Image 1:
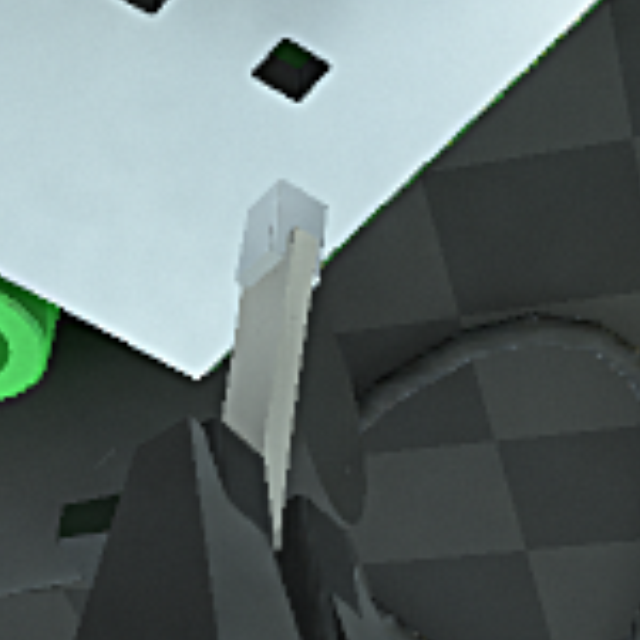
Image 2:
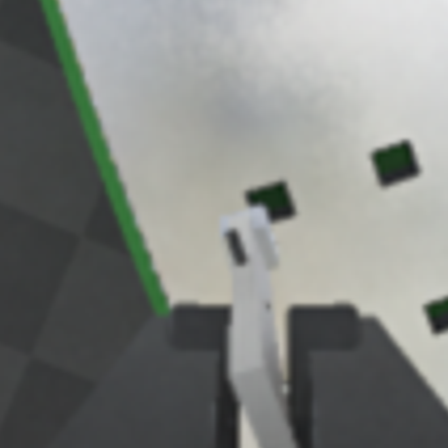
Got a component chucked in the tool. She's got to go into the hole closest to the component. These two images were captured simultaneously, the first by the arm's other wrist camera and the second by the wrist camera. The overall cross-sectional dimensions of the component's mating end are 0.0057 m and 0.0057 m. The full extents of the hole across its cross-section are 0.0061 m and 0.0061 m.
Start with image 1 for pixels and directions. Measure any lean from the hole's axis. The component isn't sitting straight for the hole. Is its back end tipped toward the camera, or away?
Away

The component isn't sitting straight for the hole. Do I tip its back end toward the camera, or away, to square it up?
Toward

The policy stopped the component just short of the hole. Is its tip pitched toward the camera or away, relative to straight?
Its tip is pitched toward the camera.

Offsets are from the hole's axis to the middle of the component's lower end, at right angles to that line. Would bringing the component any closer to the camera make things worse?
No

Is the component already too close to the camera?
No

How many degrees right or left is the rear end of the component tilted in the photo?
4° left.

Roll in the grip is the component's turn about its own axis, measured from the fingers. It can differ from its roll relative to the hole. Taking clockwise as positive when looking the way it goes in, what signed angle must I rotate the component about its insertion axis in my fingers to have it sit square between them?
17°

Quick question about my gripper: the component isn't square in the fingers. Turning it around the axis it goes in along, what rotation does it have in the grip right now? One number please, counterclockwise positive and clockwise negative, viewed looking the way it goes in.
17°

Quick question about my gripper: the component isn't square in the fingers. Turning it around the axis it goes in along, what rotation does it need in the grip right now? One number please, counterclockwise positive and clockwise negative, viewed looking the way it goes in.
-17°
